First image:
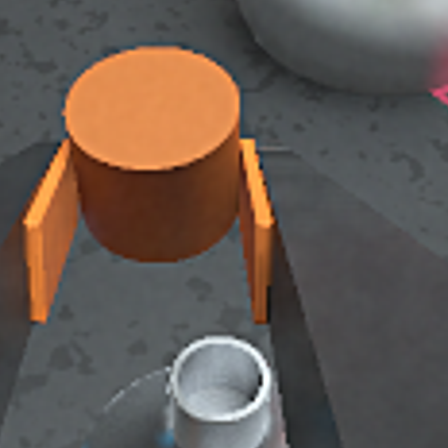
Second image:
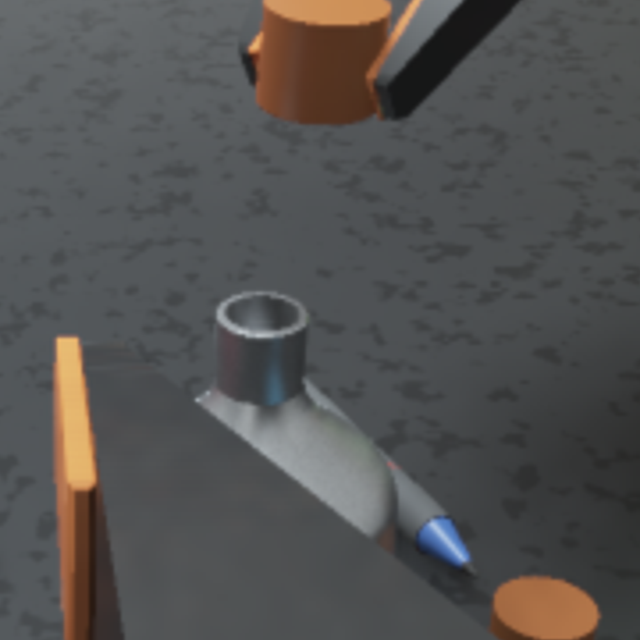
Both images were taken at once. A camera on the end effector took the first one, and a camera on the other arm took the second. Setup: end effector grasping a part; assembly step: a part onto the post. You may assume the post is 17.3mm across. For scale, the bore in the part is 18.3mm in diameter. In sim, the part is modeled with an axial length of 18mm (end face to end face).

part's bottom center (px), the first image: (160, 201)
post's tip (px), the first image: (220, 377)
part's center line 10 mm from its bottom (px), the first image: (155, 149)
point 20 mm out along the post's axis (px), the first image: (223, 308)
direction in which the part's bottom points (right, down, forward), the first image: [0.04, 0.69, 0.72]
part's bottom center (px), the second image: (316, 103)
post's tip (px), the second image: (262, 313)
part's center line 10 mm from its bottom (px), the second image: (322, 47)
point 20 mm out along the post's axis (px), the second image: (266, 217)
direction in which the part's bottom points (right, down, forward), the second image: [-0.01, 0.86, 0.51]
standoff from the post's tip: 44.1 mm
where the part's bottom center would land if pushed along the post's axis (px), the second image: (303, 326)
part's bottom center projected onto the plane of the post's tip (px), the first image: (166, 377)
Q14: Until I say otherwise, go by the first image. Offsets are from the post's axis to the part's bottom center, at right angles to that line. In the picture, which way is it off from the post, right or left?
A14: left
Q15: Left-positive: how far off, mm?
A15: 8.9 mm
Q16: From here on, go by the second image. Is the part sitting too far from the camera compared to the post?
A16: No
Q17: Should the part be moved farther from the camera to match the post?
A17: Yes
